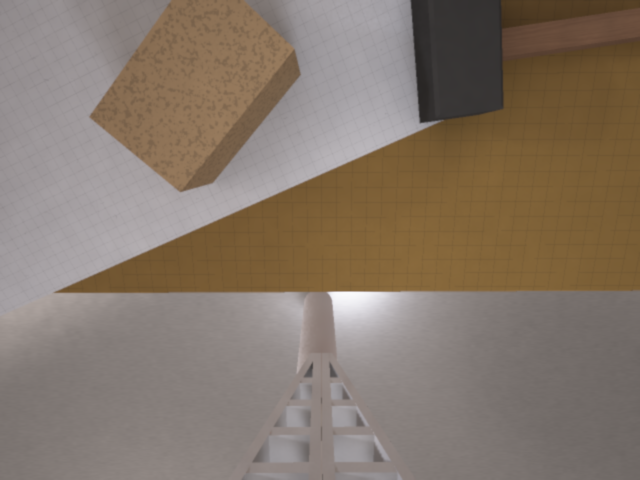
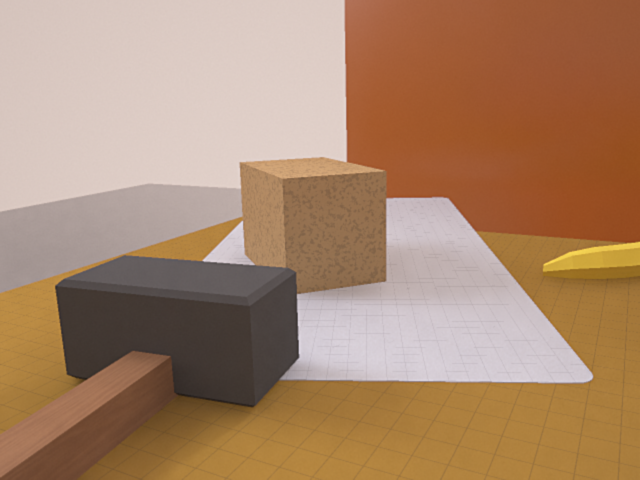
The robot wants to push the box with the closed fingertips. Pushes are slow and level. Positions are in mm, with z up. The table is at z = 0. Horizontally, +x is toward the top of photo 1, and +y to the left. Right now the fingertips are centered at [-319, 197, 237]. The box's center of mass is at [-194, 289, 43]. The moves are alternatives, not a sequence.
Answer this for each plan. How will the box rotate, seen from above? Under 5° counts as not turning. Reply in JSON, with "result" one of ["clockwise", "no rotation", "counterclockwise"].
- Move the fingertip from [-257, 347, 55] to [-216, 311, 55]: {"result": "no rotation"}
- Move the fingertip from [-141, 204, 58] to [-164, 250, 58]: {"result": "no rotation"}
